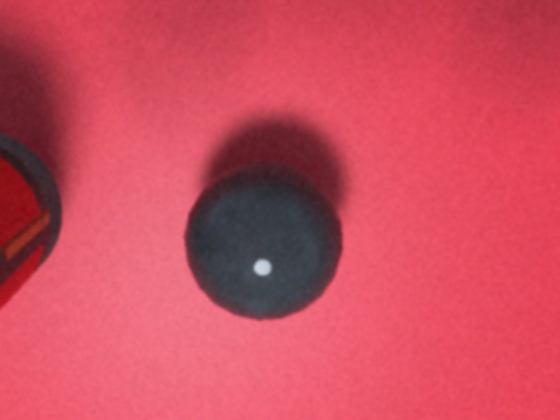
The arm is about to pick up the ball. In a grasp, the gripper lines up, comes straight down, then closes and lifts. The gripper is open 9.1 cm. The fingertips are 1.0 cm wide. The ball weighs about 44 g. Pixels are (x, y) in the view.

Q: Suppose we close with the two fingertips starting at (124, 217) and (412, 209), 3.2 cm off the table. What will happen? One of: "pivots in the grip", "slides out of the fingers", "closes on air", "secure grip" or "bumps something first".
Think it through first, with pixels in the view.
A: Way in: clear.
The fingers overlap it by 1.9 cm from their tips.
Width at the pads: 4.7 cm
Once gripped, the pads press on it about 20° from head-on.
Weight: about 44 g
Center of mass: (263, 240), 1.1 cm horizontally from the middle of where it's gripped
The pads can hold that.
Answer: secure grip
